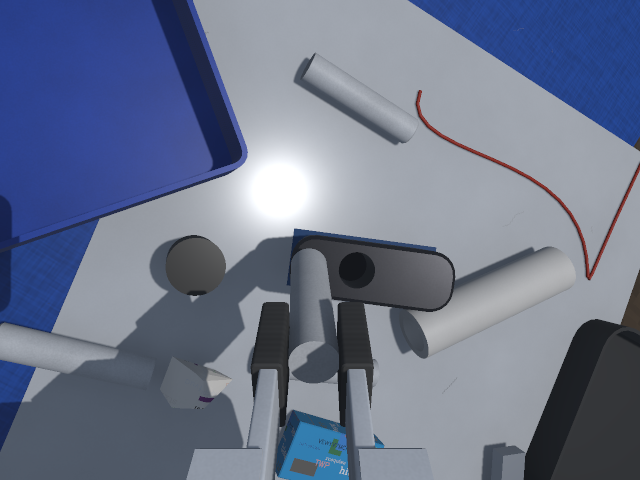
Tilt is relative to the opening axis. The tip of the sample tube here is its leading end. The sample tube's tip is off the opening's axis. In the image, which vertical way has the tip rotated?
Up

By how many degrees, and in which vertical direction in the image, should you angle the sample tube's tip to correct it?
22° down

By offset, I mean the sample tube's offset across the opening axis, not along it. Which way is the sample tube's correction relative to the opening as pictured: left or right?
Right

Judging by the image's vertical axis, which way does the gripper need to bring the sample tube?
Down

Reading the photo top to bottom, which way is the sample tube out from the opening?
Toward the top
